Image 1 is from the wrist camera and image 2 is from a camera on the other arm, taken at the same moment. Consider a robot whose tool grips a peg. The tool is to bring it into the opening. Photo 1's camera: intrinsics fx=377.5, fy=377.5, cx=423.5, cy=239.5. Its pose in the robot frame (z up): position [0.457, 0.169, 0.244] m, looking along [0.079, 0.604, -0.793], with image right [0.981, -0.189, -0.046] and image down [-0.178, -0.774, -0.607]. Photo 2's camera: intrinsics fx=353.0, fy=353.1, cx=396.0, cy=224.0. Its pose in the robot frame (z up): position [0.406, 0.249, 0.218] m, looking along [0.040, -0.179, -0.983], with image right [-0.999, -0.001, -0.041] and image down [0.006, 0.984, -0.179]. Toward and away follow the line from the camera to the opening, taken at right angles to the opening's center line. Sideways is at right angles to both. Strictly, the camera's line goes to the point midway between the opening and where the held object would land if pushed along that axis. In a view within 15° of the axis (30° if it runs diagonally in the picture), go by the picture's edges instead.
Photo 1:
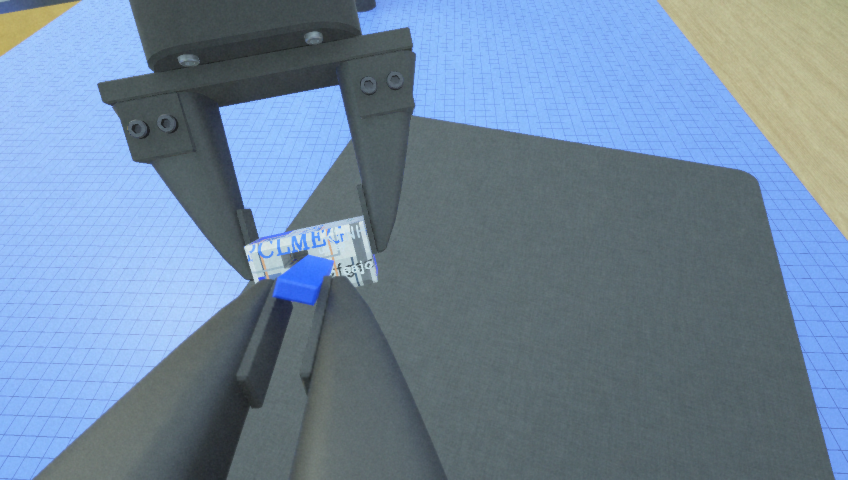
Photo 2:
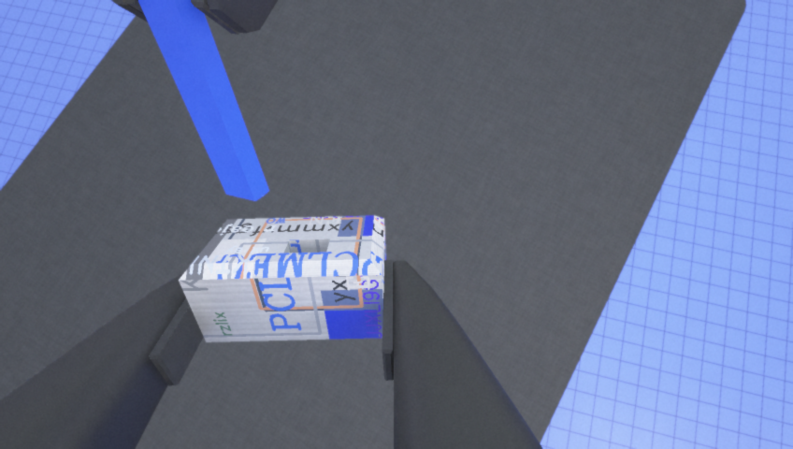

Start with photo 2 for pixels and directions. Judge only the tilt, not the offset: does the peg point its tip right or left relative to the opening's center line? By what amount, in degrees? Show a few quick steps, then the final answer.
Tip at [248, 194]
20 mm back along its center line: [200, 78]
If it were straight, that would be at [216, 74]
The difference has a component of 15.5 px left
At about 7.39 px/mm, that's 15.5 / 7.39 = 2.1 mm
Its back end leans asin(2.1 / 20) = 6° that way, so its tip points right
Final answer: Right, 6°
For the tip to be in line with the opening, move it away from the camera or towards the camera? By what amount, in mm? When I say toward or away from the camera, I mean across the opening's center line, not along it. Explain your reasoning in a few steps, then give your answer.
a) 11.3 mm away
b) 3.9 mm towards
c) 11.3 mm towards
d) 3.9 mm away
Photo 2: tip at [248, 194], opening at [307, 245]
Photo 1: tip at [320, 263], opening at [295, 259]
Let g be the gap along the axis, d the offset away from photo 2's camera, and s the offset to the right in photo 2
s ≈ -8.1 mm
In photo 2 it looks 11.1 mm out along the axis: 0.84 g + 0.54 d + 0.04 s = 11.1
In photo 1 it looks 5.5 mm across the axis (right is positive): 0.98 d - 0.21 s = 5.5
Solving: g = 11.1 mm, d = 3.9 mm
Final answer: b
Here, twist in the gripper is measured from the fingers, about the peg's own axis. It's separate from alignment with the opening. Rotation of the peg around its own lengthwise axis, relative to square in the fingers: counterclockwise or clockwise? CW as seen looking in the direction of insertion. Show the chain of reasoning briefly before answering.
Across its tip, its midline runs from [243, 198] to [253, 190]
Square in the fingers, that would run from [245, 198] to [252, 190]
So it's rolled about 17° clockwise
Final answer: Clockwise
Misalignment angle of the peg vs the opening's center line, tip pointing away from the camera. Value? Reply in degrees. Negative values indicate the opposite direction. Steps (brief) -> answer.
If it were straight, the peg would be seen about 67° from end-on
It's seen about 63° from end-on
Its back end leans 67 - 63 = 4° towards the camera, so its tip points away from the camera
Final answer: 4
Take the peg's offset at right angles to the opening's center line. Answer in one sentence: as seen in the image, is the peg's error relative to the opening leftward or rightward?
Its error is leftward.
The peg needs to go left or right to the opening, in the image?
Right
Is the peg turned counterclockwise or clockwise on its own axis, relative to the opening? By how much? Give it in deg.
Clockwise, 27°
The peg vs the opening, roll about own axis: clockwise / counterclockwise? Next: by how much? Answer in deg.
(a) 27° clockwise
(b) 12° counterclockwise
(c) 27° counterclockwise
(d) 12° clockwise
a
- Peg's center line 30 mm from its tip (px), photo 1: [303, 282]
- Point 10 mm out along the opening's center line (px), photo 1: [288, 267]
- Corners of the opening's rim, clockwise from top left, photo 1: [280, 255], [307, 249], [311, 263], [284, 269]
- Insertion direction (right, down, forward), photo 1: [-0.11, -0.18, 0.98]
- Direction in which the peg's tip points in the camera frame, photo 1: [-0.16, -0.07, 0.98]
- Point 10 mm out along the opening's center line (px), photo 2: [298, 199]
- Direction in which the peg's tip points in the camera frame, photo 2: [0.10, 0.80, 0.60]
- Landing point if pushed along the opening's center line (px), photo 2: [262, 245]
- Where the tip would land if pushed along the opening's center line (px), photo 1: [325, 254]
